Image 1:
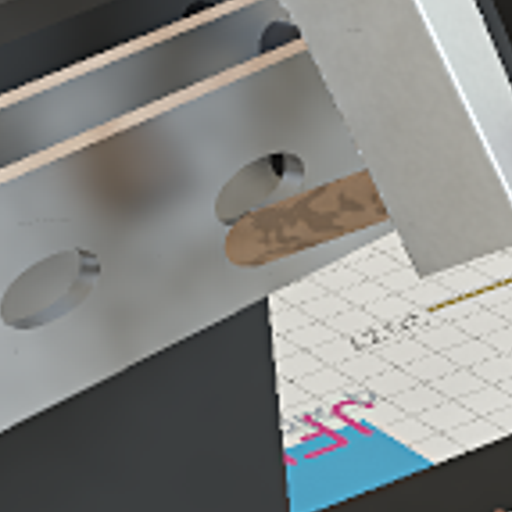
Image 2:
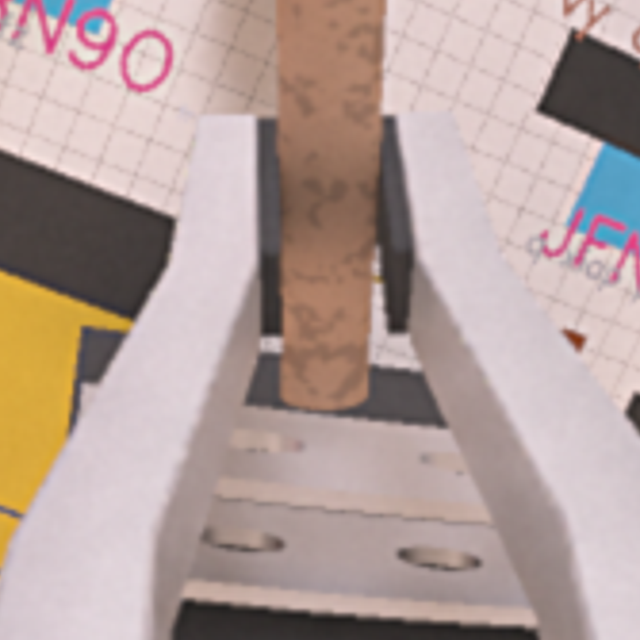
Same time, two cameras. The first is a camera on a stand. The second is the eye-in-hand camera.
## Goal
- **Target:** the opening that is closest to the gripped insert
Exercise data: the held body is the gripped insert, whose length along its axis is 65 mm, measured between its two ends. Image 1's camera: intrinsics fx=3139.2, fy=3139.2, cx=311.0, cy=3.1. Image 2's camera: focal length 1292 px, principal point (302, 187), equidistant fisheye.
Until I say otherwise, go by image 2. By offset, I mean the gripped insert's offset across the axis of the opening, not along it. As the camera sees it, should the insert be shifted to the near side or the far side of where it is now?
the near side
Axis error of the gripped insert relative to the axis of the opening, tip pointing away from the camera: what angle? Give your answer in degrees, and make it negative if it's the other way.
28
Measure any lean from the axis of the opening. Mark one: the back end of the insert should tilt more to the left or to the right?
right
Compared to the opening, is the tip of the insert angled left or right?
Right.
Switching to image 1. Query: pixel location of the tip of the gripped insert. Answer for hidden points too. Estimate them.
(258, 237)
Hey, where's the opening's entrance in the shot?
(260, 189)
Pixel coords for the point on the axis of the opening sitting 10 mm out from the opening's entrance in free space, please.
(331, 211)
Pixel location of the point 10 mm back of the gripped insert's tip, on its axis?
(334, 209)
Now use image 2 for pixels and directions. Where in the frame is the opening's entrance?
(259, 440)
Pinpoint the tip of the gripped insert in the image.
(324, 394)
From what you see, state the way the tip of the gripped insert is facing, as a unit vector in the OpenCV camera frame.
[0.00, 0.78, 0.63]
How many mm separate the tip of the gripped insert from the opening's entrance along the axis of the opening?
7 mm
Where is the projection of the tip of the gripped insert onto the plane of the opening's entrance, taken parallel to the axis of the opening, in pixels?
(314, 445)
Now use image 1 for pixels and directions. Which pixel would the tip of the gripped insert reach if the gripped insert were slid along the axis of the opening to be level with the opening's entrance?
(207, 220)
